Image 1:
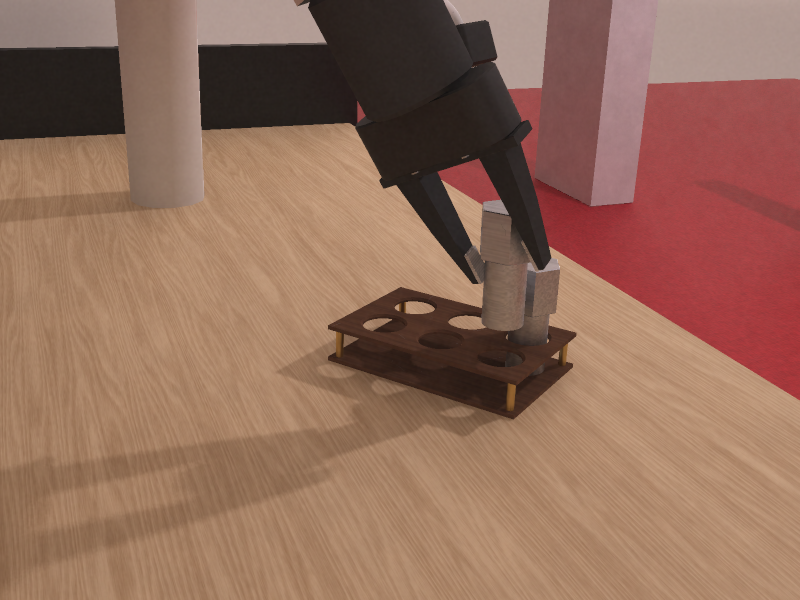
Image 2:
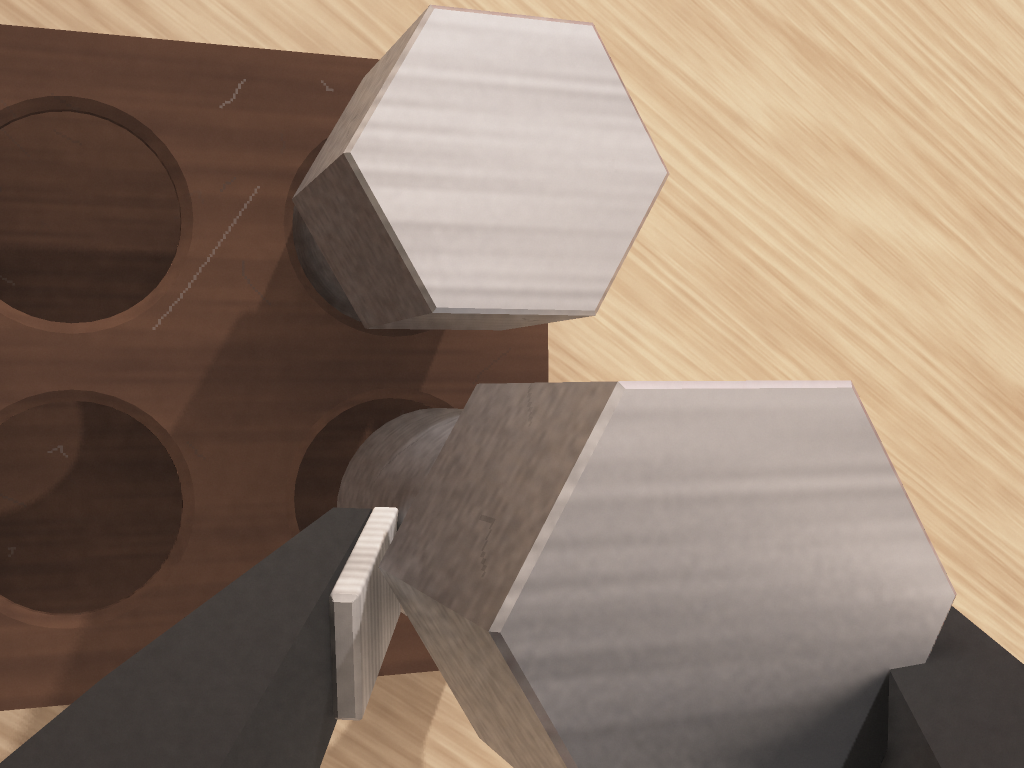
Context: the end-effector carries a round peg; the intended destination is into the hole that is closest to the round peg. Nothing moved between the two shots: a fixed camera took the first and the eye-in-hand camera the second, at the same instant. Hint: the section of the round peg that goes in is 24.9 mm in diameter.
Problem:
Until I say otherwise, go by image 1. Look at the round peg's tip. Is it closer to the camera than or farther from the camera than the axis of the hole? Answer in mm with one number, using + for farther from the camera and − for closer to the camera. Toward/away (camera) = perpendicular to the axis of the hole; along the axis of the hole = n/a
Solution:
0.2

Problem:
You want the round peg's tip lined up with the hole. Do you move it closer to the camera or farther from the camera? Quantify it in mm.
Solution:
0.2 mm closer

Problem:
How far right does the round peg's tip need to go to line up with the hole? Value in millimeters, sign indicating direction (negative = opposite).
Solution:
0.3

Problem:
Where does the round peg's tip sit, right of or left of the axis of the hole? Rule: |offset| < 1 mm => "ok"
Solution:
ok

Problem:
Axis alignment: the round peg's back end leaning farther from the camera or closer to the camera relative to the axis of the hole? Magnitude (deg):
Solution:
0°

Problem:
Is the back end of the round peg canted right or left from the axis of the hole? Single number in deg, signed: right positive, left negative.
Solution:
0

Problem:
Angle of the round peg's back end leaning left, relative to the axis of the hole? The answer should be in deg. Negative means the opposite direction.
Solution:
0
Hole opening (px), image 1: [500, 356]
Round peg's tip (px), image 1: [502, 322]
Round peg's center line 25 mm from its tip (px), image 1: [505, 283]
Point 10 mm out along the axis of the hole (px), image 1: [501, 340]
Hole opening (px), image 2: [394, 496]
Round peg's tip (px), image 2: [437, 510]
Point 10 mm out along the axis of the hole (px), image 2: [413, 502]
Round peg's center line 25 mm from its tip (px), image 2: [507, 533]
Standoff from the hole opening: 21.9 mm
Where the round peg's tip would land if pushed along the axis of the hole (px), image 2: [392, 496]
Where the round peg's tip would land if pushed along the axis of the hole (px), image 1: [499, 356]
